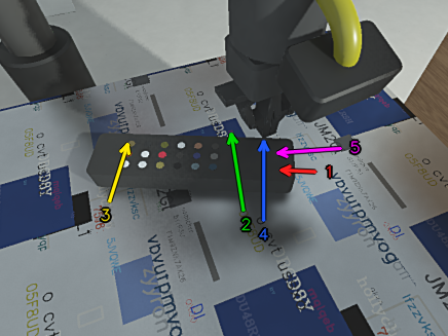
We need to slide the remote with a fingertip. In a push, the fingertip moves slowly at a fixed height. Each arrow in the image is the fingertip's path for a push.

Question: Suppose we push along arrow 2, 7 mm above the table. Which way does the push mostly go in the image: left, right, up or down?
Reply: up

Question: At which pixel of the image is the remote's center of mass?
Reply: (194, 162)

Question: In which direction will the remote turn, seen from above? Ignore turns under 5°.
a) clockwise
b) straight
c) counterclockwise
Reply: c
